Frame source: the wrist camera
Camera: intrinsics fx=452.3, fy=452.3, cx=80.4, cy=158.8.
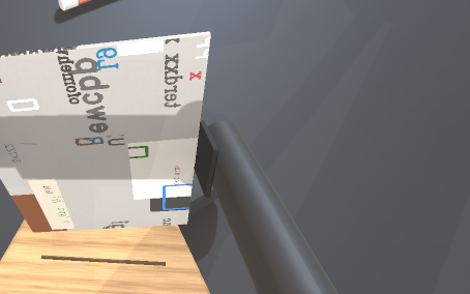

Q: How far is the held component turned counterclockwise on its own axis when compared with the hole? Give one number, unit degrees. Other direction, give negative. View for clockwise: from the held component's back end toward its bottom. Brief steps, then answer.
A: Across its bottom, its midline runs from (37, 231) to (183, 223)
Matched to the hole, that would run from (37, 227) to (183, 227)
So it's rolled about 3° counterclockwise
Final answer: 3
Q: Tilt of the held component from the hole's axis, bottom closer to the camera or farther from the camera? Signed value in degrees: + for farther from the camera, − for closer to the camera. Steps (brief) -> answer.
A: Bottom at (108, 227)
50 mm back along its center line: (89, 150)
If it were straight, that would be at (119, 159)
The difference has a component of 6.2 px farther from the camera
At about 3.43 px/mm, that's 6.2 / 3.43 = 1.8 mm
Its back end leans asin(1.8 / 50) = 2° that way, so its bottom points closer to the camera
Final answer: -2
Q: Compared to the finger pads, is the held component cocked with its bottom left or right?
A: right
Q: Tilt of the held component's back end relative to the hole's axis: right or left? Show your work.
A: Bottom at (108, 227)
50 mm back along its center line: (89, 150)
If it were straight, that would be at (119, 159)
The difference has a component of 30.6 px left
At about 3.92 px/mm, that's 30.6 / 3.92 = 7.8 mm
Its back end leans asin(7.8 / 50) = 9° that way, so its bottom points right
Final answer: left
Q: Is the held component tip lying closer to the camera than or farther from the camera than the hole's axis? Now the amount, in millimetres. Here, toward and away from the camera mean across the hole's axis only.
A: 1.2 mm closer
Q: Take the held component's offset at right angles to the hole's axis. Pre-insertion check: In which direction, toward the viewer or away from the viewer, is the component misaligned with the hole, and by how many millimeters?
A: Toward the viewer, 1.2 mm
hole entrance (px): (103, 260)
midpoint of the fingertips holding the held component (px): (89, 143)
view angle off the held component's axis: 24°
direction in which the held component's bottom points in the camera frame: [0.15, 0.52, 0.84]
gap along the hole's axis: 45.7 mm
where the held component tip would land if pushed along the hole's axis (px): (102, 263)
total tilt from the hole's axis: 9°
